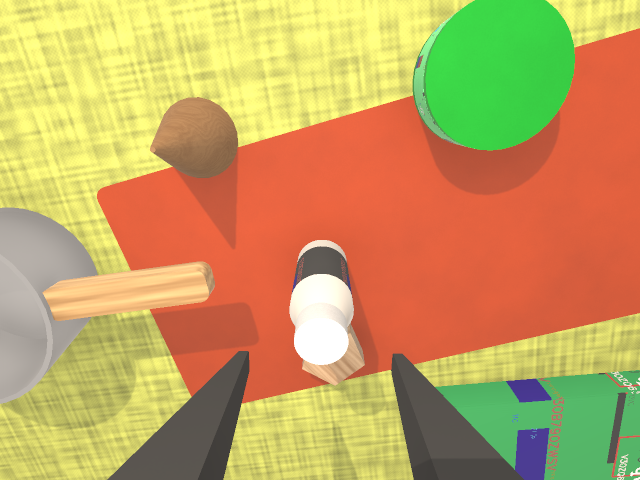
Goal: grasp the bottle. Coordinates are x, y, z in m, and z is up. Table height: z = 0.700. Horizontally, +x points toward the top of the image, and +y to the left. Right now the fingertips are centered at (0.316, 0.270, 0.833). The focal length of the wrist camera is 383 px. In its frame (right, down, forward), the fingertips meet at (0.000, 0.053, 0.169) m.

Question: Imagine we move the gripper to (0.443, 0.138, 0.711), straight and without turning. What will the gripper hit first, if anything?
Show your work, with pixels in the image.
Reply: Path of the gripper's tip: (320, 360) to (530, 73)
Height above the table: 0.133 m to 0.011 m
After 0.177 m, a finger hits the can at (554, 109).
Answer: The can

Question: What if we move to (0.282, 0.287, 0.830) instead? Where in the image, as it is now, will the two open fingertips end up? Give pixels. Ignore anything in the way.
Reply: (219, 416) and (351, 418)

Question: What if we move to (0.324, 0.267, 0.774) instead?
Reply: (272, 286) and (380, 287)

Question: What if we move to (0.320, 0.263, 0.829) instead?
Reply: (265, 346) and (405, 348)

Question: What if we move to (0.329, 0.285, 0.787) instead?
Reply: (236, 288) and (352, 290)
